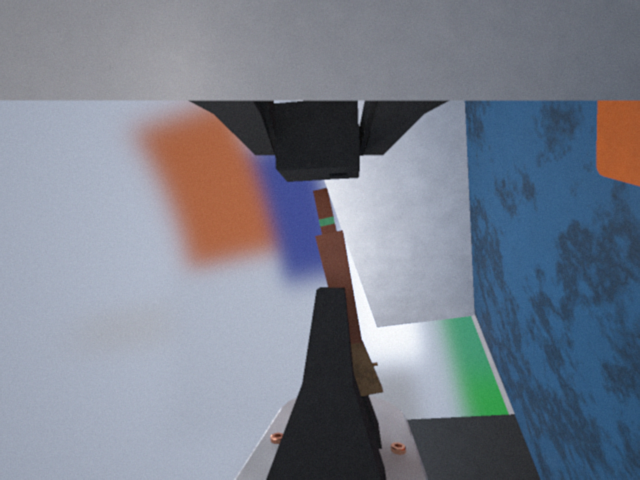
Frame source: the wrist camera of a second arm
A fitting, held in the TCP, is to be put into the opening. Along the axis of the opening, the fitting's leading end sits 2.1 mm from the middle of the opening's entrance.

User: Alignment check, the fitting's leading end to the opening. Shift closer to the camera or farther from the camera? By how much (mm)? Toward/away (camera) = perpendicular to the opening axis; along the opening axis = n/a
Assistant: closer, 9.8 mm
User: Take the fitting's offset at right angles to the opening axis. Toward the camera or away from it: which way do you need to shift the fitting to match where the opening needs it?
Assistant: Toward
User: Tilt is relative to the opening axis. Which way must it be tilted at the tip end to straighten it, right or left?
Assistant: right
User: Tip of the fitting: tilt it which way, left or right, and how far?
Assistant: 10° to the right
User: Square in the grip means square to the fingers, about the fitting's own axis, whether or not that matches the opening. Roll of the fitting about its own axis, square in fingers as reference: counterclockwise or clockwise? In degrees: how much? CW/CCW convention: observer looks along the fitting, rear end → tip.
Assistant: Hard to tell from this view: somewhere between 15 degrees clockwise and 17 degrees counterclockwise. A closer look or another angle would help.
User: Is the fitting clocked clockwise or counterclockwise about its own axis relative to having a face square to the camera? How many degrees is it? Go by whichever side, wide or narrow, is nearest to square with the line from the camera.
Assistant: Hard to tell from this view: probably between 22 degrees clockwise and 10 degrees counterclockwise. A closer look or another angle would help.
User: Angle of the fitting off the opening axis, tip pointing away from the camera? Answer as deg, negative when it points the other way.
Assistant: 6
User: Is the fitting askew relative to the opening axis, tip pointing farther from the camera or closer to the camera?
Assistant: farther
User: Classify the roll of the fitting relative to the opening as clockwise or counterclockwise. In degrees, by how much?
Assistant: Hard to tell from this view: somewhere between 23 degrees clockwise and 9 degrees counterclockwise. A closer look or another angle would help.
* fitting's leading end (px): x=320, y=190
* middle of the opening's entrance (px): x=338, y=174
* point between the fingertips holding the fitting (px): x=333, y=287
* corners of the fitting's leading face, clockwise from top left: x=312, y=190, x=327, y=187, x=328, y=189, x=314, y=193
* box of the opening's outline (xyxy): [329, 172, 347, 176]
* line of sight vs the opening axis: 74 degrees
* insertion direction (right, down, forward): [-0.02, -1.00, 0.07]
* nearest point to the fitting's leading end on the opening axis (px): x=338, y=181
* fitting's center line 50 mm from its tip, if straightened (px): x=324, y=348
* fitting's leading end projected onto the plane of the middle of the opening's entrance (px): x=320, y=183
